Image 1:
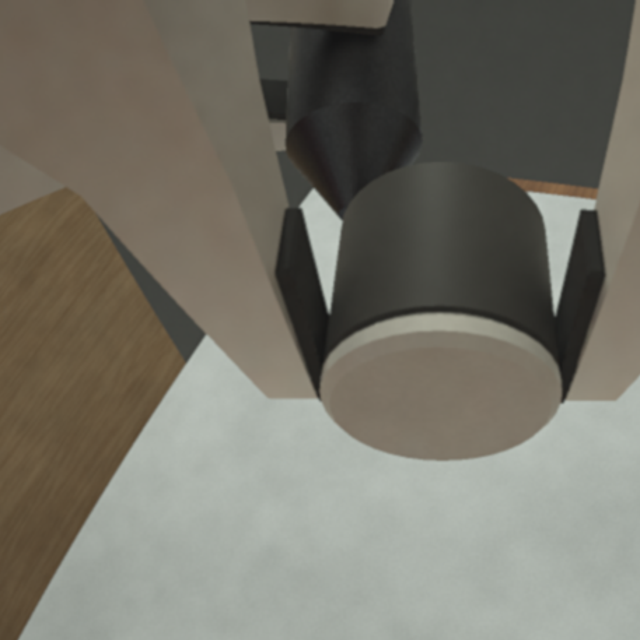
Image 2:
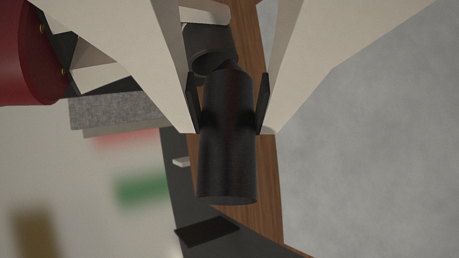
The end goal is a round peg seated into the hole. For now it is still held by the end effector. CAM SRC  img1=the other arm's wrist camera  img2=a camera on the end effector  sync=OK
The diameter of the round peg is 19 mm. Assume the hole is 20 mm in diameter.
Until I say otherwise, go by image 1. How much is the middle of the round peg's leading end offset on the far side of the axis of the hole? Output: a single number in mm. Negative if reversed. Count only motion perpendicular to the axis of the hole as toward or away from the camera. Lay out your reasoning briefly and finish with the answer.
Image 1: tip at [355, 214], hole at [443, 237]
Image 2: tip at [229, 62], hole at [212, 64]
Let g be the gap along the axis, d the offset away from image 1's camera, and s the offset to the right in image 1
s ≈ -11.1 mm
In image 1 it looks 2.9 mm out along the axis: 0.72 g - 0.69 d - 0.06 s = 2.9
In image 2 it looks 6.8 mm across the axis (right is positive): 0.97 d - 0.24 s = 6.8
Solving: g = 7.2 mm, d = 4.3 mm
Answer: 4.3
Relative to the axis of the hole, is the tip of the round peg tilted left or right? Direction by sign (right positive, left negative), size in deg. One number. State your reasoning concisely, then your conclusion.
Tip at [355, 214]
30 mm back along its center line: [352, 51]
If it were straight, that would be at [373, 85]
The difference has a component of 22.3 px left
At about 6.43 px/mm, that's 22.3 / 6.43 = 3.5 mm
Its rear end leans asin(3.5 / 30) = 7° that way, so its tip points right
Answer: 7
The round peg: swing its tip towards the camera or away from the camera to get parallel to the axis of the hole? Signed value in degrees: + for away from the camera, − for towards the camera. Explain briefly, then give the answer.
Tip at [355, 214]
30 mm back along its center line: [352, 51]
If it were straight, that would be at [373, 85]
The difference has a component of 36.4 px towards the camera
At about 5.22 px/mm, that's 36.4 / 5.22 = 7.0 mm
Its rear end leans asin(7.0 / 30) = 13° that way, so its tip points away from the camera
Answer: -13
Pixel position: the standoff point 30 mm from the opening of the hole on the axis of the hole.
[445, 94]
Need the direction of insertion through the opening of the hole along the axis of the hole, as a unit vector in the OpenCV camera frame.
[-0.01, 0.86, -0.52]
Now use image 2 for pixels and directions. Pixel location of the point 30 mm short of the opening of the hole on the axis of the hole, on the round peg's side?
[224, 125]
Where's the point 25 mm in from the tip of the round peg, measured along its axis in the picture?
[228, 115]
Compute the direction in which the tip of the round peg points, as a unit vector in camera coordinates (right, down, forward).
[0.02, -0.90, 0.44]
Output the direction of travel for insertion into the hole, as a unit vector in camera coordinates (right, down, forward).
[-0.19, -0.94, 0.29]
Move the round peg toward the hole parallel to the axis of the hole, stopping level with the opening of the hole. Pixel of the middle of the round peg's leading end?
[226, 49]
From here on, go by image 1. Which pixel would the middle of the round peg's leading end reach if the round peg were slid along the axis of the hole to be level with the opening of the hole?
[350, 254]
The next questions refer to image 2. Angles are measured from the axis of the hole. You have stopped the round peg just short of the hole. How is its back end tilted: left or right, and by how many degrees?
Left, 11°
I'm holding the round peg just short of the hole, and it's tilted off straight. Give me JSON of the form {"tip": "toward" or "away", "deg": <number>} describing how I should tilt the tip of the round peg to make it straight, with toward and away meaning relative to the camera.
{"tip": "toward", "deg": 10}
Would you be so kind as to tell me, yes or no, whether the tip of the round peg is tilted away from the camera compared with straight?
Yes
